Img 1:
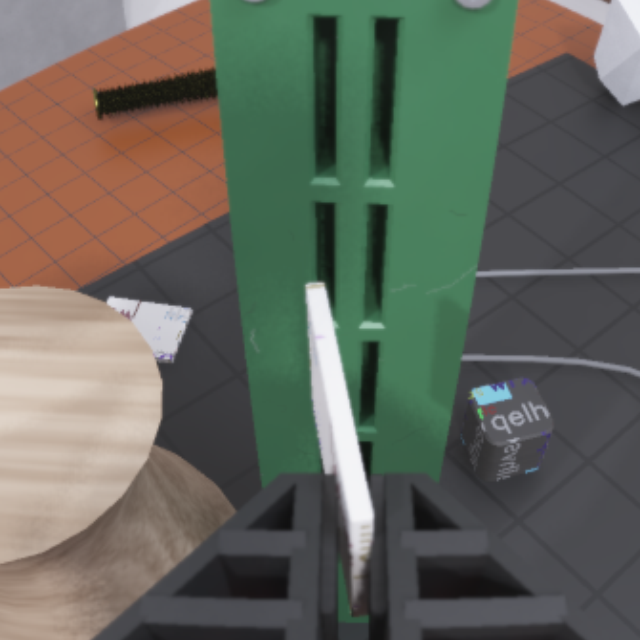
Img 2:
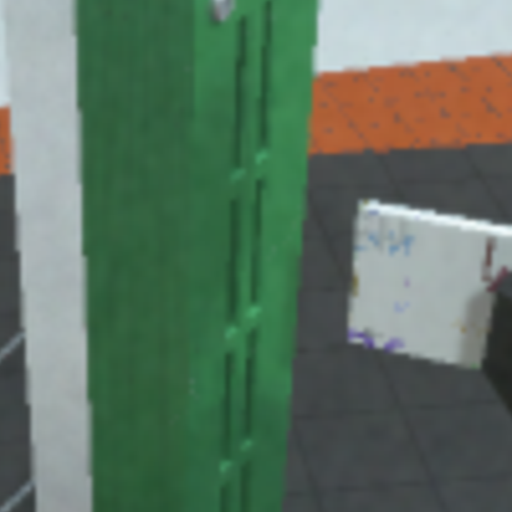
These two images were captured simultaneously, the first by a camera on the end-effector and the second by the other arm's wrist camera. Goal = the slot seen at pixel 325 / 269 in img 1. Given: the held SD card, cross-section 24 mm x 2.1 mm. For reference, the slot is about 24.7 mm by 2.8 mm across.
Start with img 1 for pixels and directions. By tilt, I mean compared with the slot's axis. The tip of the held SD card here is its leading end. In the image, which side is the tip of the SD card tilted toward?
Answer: Left

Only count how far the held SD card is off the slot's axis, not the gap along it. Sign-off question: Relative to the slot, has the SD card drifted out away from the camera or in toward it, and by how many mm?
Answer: In toward the camera, 6.2 mm

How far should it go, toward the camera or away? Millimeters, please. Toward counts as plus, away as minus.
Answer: -6.2 mm

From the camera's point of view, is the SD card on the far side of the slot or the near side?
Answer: The near side
